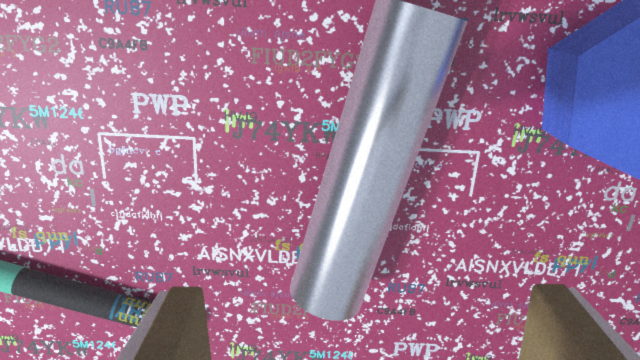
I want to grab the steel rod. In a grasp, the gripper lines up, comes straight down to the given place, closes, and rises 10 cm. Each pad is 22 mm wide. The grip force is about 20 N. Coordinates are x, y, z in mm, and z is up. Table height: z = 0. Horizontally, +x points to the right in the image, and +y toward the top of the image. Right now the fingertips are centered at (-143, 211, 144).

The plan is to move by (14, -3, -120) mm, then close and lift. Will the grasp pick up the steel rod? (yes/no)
no

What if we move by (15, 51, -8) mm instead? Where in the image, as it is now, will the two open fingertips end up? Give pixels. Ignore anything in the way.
(262, 117) and (613, 113)

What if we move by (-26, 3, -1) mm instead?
(102, 313) and (417, 311)
